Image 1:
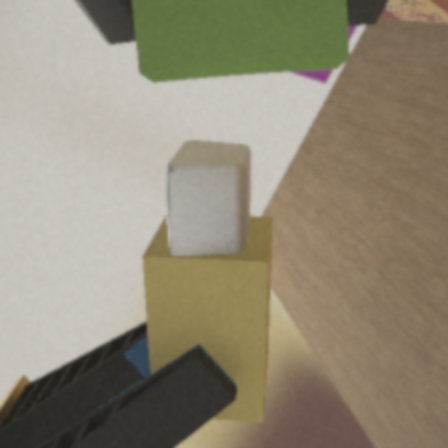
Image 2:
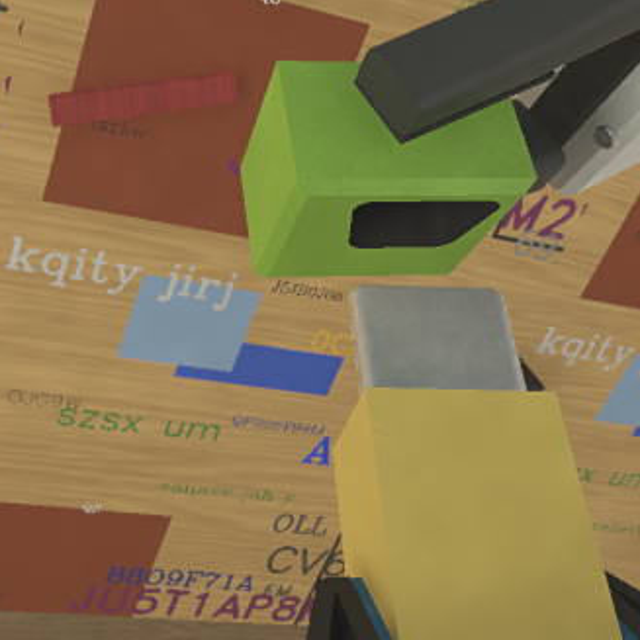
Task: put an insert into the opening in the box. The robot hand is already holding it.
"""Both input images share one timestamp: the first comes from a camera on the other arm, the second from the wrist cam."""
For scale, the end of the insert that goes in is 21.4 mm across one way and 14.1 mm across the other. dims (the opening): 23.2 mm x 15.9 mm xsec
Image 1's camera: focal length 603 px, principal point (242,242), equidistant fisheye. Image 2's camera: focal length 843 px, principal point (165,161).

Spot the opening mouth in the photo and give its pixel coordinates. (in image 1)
(218,74)
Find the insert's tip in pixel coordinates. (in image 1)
(211,152)
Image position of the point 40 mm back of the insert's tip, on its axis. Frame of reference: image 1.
(213,335)
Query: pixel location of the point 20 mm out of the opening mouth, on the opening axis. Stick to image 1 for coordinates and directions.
(227,183)
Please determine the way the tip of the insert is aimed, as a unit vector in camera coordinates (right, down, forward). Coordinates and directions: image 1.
[0.01, -0.92, -0.39]
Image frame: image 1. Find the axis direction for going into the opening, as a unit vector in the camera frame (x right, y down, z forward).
[-0.08, -0.95, -0.31]
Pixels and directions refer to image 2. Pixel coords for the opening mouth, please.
(414,225)
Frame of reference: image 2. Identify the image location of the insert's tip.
(414,308)
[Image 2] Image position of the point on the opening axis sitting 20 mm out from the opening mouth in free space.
(444,348)
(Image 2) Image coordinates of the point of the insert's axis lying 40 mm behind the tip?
(469,620)
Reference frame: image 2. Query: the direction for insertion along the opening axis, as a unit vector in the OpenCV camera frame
[-0.06, -0.85, 0.52]
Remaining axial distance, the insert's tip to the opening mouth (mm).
15 mm
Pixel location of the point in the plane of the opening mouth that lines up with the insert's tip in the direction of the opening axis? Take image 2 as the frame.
(393,217)
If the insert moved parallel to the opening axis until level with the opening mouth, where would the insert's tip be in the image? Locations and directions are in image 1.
(204,74)
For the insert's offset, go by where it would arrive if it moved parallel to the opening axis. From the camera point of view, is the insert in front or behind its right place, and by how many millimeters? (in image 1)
Behind, 4 mm
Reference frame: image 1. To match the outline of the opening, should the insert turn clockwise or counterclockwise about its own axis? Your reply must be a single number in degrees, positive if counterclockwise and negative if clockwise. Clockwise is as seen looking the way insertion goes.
-5
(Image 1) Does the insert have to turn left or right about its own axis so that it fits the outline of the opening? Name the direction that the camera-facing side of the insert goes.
Right
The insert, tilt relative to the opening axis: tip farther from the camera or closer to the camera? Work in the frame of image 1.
Closer
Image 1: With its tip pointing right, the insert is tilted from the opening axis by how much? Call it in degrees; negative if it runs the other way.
5
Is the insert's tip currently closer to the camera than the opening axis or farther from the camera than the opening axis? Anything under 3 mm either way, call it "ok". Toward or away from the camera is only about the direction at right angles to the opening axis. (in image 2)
Closer
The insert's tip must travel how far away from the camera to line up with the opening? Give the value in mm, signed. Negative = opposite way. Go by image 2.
4
